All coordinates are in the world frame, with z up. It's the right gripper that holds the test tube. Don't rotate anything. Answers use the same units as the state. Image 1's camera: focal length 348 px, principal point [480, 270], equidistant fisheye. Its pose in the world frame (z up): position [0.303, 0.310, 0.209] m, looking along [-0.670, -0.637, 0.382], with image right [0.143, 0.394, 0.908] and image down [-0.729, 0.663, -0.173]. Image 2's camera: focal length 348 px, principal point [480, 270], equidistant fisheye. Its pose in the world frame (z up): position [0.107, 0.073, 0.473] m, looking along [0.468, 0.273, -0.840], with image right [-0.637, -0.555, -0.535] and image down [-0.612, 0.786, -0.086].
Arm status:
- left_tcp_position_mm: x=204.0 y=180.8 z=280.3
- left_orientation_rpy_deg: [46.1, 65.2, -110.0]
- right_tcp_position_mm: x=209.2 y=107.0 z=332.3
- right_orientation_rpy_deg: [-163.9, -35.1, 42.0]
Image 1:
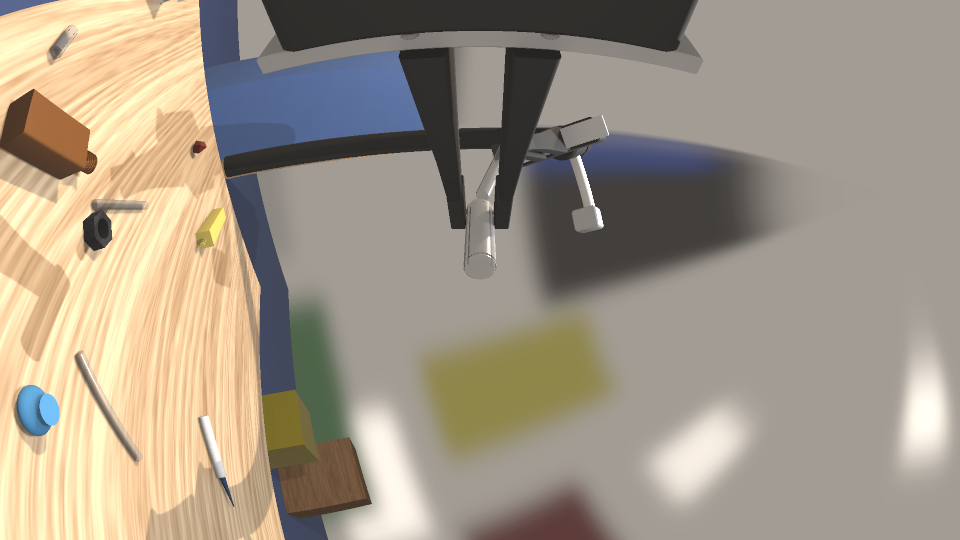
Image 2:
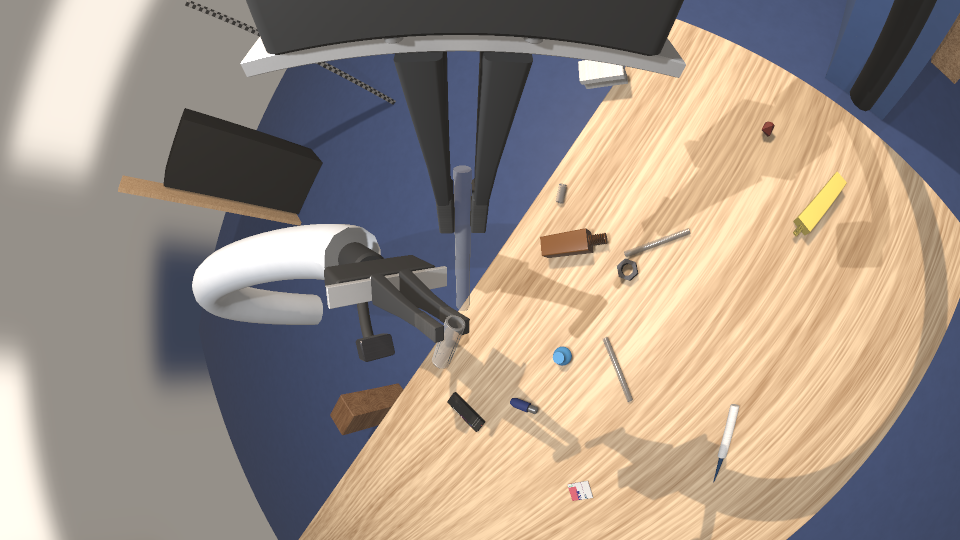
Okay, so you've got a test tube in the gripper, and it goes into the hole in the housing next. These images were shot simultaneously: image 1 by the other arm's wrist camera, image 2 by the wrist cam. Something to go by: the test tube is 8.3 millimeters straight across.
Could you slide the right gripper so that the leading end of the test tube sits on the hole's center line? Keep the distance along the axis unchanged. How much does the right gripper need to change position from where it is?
x=2.3 y=-0.7 z=-1.5

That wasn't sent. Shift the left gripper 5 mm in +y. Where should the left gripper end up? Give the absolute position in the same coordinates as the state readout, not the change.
x=204.0 y=185.8 z=280.3
